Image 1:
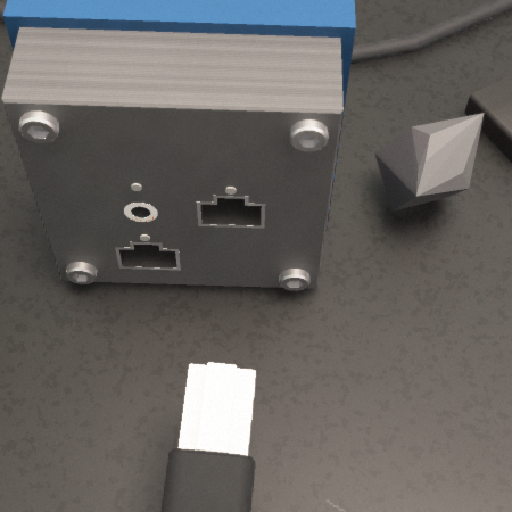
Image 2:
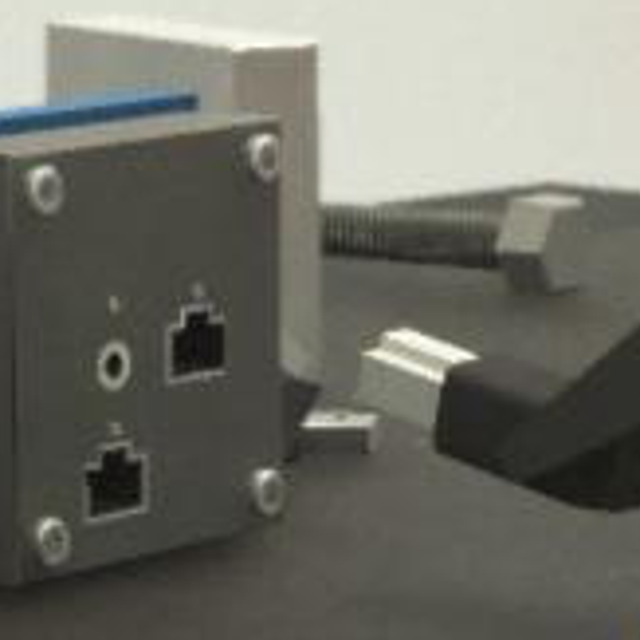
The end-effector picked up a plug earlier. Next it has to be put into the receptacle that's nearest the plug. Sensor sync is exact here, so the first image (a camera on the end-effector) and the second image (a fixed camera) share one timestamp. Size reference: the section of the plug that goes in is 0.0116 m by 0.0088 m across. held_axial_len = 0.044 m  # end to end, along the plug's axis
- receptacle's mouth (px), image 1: (231, 215)
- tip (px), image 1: (223, 370)
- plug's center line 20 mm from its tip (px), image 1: (209, 487)
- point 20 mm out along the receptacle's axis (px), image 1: (226, 303)
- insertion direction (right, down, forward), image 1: [0.02, -0.83, 0.55]
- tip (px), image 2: (387, 370)
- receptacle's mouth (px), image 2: (197, 349)
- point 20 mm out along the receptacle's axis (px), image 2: (308, 361)
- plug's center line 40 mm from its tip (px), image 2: (615, 459)
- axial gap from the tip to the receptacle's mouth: 33.7 mm
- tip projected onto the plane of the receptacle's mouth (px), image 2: (197, 350)
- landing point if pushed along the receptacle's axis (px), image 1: (231, 215)
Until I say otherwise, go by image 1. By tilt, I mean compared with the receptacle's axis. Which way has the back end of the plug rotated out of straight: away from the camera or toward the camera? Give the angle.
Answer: Away from the camera, 11°
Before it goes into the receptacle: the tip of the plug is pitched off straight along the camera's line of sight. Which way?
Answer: Toward the lens
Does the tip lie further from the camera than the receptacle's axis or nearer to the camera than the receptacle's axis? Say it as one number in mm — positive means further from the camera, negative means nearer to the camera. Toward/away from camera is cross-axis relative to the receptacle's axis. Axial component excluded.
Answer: 0.0
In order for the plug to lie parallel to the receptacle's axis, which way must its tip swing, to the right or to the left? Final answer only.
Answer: left
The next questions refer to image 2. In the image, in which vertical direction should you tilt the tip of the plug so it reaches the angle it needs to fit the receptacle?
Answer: Down
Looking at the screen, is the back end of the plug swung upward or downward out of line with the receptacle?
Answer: downward
